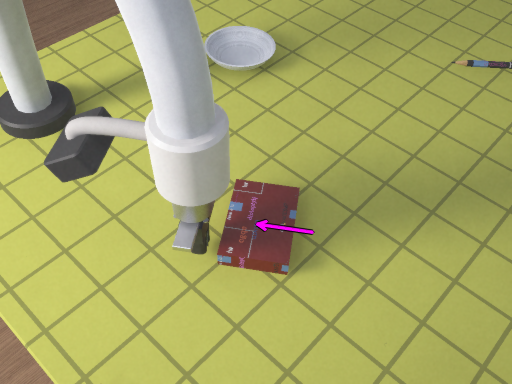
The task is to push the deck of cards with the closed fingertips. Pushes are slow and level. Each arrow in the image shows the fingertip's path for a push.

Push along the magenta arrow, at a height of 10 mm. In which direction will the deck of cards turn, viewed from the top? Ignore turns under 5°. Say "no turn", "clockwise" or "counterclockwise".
no turn
